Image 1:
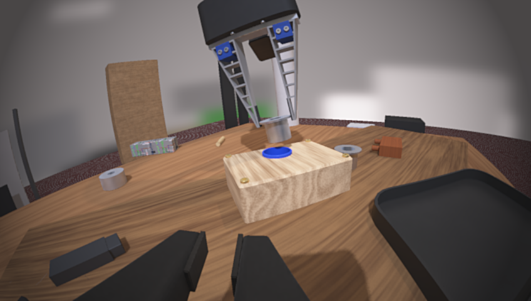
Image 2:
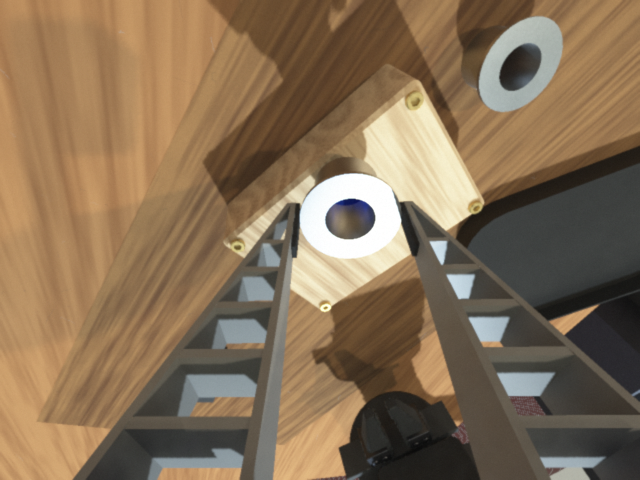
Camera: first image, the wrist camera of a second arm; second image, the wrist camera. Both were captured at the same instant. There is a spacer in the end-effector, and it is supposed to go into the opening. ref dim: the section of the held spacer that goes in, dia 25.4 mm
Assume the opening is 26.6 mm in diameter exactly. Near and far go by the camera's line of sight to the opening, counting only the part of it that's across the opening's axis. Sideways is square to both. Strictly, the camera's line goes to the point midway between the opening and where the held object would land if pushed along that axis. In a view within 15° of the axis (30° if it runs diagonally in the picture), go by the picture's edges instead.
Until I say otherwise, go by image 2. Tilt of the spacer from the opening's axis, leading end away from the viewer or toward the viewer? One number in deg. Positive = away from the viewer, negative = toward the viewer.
4

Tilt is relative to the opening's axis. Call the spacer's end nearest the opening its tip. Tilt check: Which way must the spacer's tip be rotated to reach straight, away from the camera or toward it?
The tip must be rotated 4° toward the camera.

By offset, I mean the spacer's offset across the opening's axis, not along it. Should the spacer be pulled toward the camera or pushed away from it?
pushed

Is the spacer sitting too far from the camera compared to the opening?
No

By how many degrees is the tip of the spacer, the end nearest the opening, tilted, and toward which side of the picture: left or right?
9° to the right

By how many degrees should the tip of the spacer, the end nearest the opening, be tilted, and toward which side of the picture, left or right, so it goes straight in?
9° to the left
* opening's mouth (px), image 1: [276, 150]
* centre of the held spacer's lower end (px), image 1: [280, 139]
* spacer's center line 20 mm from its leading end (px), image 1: [275, 121]
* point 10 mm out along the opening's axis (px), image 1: [276, 141]
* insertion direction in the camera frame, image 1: [0.09, 0.95, 0.29]
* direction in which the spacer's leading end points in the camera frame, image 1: [0.25, 0.94, 0.23]
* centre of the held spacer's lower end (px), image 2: [346, 187]
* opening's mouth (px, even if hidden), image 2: [342, 214]
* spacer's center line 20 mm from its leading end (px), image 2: [349, 215]
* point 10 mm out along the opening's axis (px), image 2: [347, 227]
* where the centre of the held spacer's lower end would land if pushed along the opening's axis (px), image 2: [342, 178]
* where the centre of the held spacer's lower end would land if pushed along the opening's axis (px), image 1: [280, 145]
